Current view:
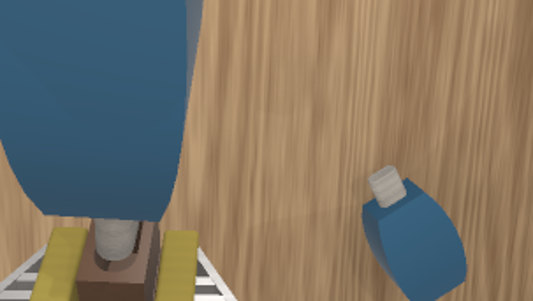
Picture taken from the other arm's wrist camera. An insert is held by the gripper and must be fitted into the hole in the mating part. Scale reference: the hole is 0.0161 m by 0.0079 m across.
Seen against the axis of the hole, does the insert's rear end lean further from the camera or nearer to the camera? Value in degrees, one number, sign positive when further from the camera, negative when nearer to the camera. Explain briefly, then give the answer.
Tip at [119, 232]
30 mm back along its center line: [115, 96]
If it were straight, that would be at [108, 110]
The difference has a component of 14.7 px further from the camera
At about 4.03 px/mm, that's 14.7 / 4.03 = 3.6 mm
Its rear end leans asin(3.6 / 30) = 7° that way, so its tip points nearer to the camera
Answer: 7

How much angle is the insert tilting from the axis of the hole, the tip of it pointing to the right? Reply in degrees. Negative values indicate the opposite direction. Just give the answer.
-3
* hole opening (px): [119, 235]
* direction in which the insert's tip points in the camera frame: [-0.09, 0.86, 0.50]
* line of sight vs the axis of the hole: 39°
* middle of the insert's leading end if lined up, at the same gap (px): [119, 232]
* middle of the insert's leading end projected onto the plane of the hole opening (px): [119, 235]
